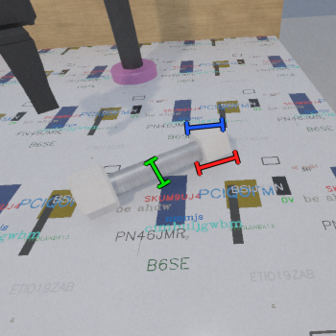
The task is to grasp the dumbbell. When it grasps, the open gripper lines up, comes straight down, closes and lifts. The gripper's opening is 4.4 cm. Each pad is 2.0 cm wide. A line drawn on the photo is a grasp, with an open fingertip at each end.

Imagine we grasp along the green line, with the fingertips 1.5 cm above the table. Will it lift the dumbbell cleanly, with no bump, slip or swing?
Yes.
